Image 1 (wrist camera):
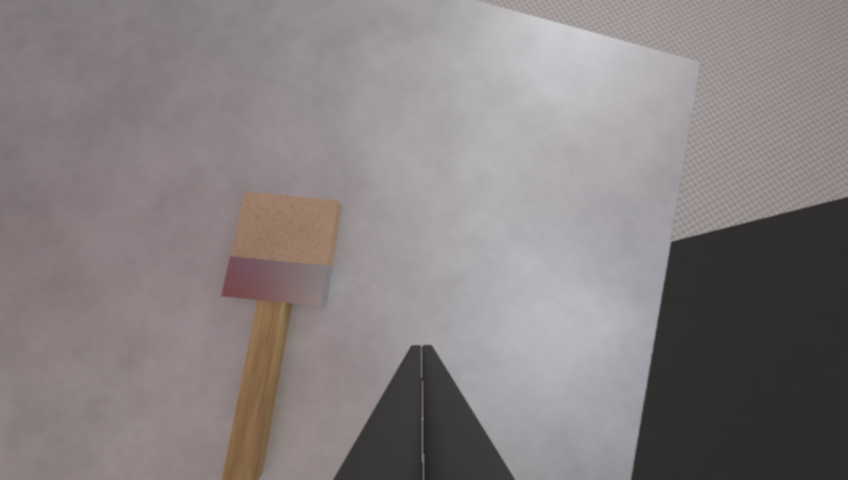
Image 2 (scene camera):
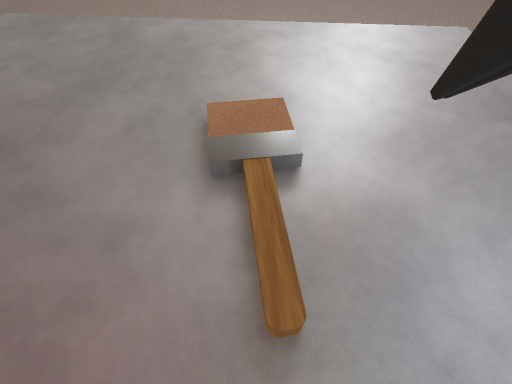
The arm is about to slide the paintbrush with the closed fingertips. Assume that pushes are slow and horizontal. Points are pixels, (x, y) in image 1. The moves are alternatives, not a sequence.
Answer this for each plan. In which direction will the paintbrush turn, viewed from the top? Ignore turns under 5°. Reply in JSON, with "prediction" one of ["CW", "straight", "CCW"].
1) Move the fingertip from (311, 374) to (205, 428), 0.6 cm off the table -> {"prediction": "CW"}
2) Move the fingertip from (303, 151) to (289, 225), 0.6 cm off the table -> {"prediction": "straight"}
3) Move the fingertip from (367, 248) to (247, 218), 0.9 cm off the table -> {"prediction": "CCW"}
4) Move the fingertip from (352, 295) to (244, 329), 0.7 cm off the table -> {"prediction": "CW"}
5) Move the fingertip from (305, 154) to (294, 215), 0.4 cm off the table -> {"prediction": "straight"}
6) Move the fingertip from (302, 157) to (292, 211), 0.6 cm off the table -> {"prediction": "straight"}
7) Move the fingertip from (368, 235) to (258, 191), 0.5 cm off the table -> {"prediction": "CCW"}
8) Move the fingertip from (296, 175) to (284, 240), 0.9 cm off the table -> {"prediction": "straight"}
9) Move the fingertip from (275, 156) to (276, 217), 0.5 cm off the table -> {"prediction": "straight"}
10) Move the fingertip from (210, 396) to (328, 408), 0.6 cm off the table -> {"prediction": "CCW"}
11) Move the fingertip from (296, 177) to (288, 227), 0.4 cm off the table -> {"prediction": "straight"}
